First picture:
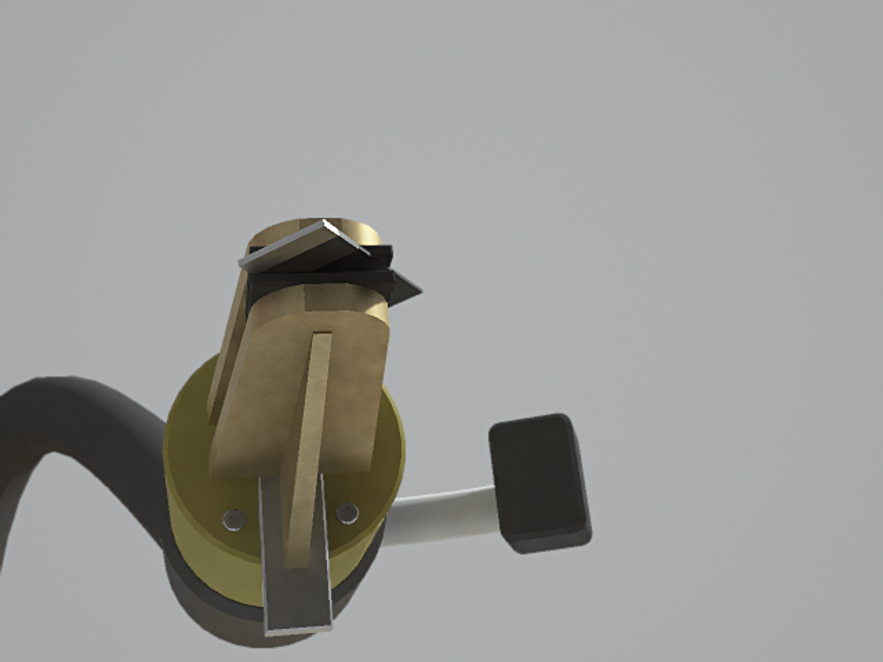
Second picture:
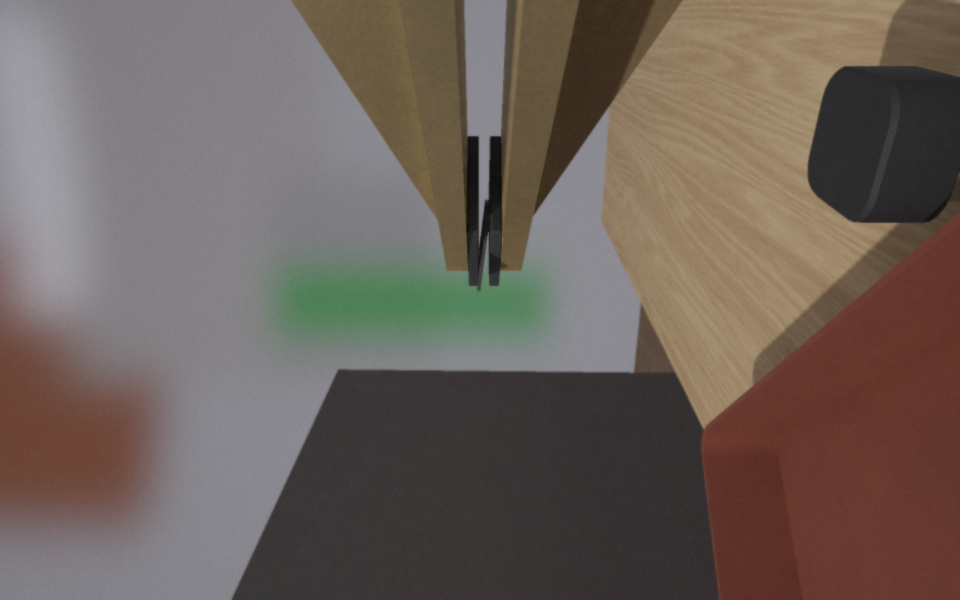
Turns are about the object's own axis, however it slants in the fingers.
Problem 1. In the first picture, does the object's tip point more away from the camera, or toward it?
Toward

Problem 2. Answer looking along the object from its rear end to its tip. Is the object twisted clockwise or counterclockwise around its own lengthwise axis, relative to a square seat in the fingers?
Clockwise

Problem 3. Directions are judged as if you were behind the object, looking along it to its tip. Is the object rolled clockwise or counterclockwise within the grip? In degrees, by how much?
Clockwise, 7.3°

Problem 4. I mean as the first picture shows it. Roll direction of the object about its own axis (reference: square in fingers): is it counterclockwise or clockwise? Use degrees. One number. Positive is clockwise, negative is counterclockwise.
-7.3
